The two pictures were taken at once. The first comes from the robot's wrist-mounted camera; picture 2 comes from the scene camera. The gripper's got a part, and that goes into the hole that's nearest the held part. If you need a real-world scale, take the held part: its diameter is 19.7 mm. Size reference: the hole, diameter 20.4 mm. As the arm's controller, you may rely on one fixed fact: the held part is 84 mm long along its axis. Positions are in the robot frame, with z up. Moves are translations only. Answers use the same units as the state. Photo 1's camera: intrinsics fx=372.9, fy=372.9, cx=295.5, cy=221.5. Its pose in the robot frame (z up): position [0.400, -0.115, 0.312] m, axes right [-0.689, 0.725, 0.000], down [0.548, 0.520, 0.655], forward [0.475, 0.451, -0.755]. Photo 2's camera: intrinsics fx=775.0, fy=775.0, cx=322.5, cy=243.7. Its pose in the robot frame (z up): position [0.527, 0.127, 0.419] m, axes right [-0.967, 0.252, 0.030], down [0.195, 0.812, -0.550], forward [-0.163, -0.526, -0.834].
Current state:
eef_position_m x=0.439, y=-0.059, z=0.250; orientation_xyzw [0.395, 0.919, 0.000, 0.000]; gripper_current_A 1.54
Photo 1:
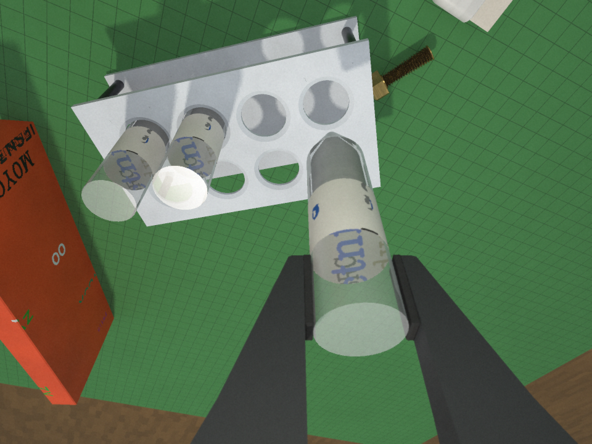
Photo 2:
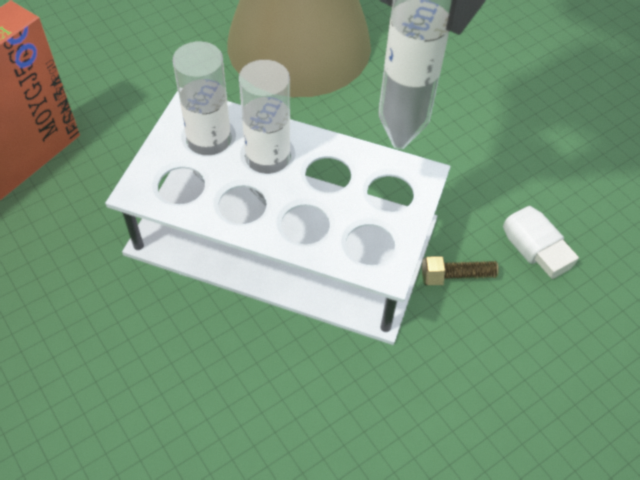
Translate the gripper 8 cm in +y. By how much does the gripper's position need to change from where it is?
x=0.000, y=0.080, z=0.000

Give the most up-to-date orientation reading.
[0.395, 0.919, 0.000, 0.000]

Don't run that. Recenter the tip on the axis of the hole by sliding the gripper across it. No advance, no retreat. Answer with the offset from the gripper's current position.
x=0.000, y=0.000, z=0.000
